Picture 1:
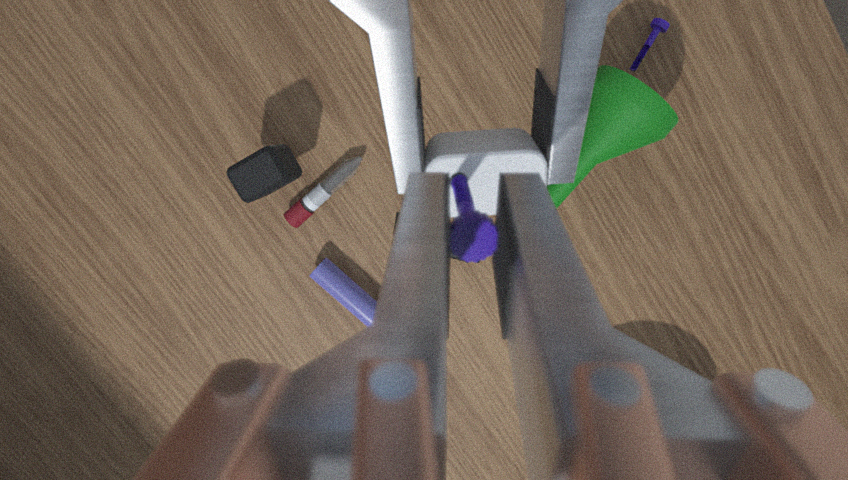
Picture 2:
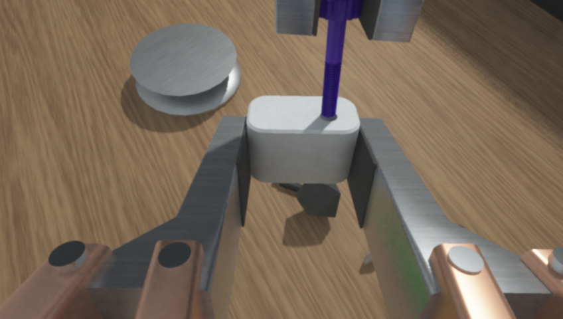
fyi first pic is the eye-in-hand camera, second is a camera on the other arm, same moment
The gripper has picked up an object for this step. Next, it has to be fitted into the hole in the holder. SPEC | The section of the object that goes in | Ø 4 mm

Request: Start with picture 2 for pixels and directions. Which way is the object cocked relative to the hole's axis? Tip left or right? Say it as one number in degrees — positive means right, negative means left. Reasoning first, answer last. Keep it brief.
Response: Tip at (328, 113)
20 mm back along its center line: (335, 37)
If it were straight, that would be at (339, 37)
The difference has a component of 3.4 px left
At about 4.65 px/mm, that's 3.4 / 4.65 = 0.7 mm
Its back end leans asin(0.7 / 20) = 2° that way, so its tip points right
Final answer: 2
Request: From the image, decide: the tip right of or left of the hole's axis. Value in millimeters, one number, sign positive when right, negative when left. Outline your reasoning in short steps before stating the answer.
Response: Tip at (328, 113), hole at (328, 116)
Gap along the axis ≈ 0.7 mm
Pushed straight in, it lands at (328, 116)
Its miss has a component of 0.6 px left
Scale that way ≈ 3.85 px/mm
Offset = 0.6 / 3.85 = 0.2 mm
Final answer: -0.2
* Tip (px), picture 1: (459, 182)
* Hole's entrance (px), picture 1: (458, 181)
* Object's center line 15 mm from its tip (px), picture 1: (466, 209)
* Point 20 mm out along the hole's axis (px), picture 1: (464, 218)
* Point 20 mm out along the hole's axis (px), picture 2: (339, 41)
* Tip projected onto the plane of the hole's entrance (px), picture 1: (459, 181)
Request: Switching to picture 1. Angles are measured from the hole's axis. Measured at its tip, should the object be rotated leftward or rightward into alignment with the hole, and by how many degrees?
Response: Rightward, 2°
